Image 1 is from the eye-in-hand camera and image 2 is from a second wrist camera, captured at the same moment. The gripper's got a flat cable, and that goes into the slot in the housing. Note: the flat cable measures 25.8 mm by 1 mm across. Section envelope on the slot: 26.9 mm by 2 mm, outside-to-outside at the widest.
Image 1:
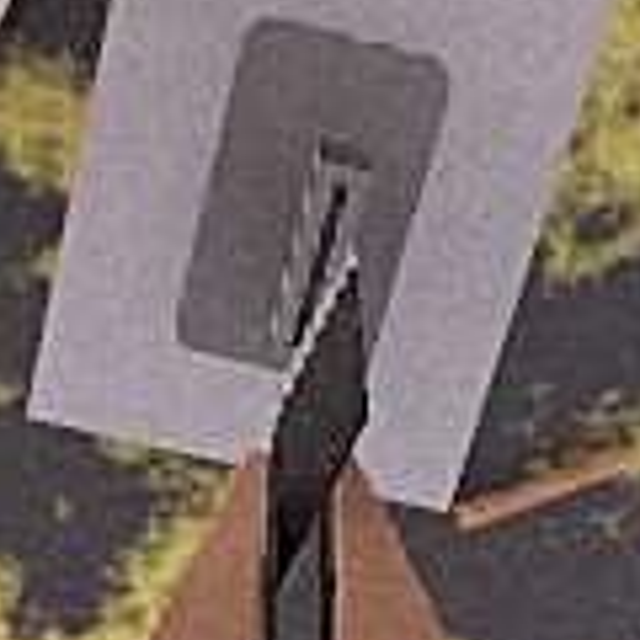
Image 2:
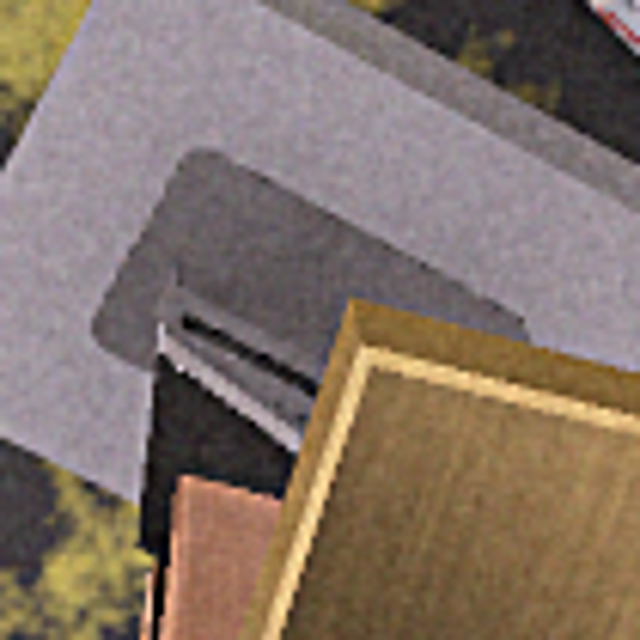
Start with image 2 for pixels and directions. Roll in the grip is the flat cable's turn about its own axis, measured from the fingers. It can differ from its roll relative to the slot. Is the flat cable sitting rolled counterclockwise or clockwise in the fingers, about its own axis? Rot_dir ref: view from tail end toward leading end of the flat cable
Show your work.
Across its leading end, its midline runs from (162, 324) to (318, 440)
Square in the fingers, that would run from (144, 357) to (337, 407)
So it's rolled about 23° clockwise
Answer: Clockwise
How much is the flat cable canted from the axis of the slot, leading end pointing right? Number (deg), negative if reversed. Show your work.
Leading end at (241, 383)
20 mm back along its center line: (242, 455)
If it were straight, that would be at (239, 452)
The difference has a component of 3.0 px right
At about 8.71 px/mm, that's 3.0 / 8.71 = 0.3 mm
Its tail end leans asin(0.3 / 20) = 1° that way, so its leading end points left
Answer: -1
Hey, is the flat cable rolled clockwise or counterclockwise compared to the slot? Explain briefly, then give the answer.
Across its leading end, its midline runs from (162, 324) to (318, 440)
Matched to the slot, that would run from (152, 338) to (328, 427)
So it's rolled about 10° clockwise
Answer: Clockwise
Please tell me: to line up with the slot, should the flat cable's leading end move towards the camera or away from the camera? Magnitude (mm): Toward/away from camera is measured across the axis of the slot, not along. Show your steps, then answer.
Image 2: leading end at (241, 383), slot at (271, 367)
Image 1: leading end at (314, 320), slot at (319, 268)
Let g be the gap along the axis, d the offset away from image 2's camera, and s the offset to the right in image 2
s ≈ -4.0 mm
In image 2 it looks 1.9 mm out along the axis: 0.39 g + 0.92 d + 0.02 s = 1.9
In image 1 it looks 7.5 mm out along the axis: 0.37 g - 0.25 d - 0.89 s = 7.5
Solving: g = 9.4 mm, d = -1.8 mm
Answer: Away, 1.8 mm
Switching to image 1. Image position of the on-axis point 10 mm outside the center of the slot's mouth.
(318, 294)
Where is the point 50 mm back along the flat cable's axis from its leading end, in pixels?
(314, 498)
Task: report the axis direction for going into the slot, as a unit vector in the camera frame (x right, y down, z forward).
[0.01, -0.33, 0.94]
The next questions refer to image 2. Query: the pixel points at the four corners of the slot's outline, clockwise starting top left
(187, 314), (362, 406), (355, 418), (179, 327)
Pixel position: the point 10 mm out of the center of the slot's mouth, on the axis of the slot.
(272, 397)
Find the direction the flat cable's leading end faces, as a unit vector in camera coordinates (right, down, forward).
[0.00, -0.31, 0.95]
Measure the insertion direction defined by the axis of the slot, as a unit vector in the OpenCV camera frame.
[0.01, -0.30, 0.96]
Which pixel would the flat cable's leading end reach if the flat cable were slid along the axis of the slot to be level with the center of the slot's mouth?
(242, 354)
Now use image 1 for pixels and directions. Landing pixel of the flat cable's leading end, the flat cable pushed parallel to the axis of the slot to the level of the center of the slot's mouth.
(314, 294)
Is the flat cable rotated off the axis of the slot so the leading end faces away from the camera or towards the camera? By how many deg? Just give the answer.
Away, 1 degree
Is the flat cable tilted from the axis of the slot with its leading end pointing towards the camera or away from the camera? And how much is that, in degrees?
Away, 1 degree
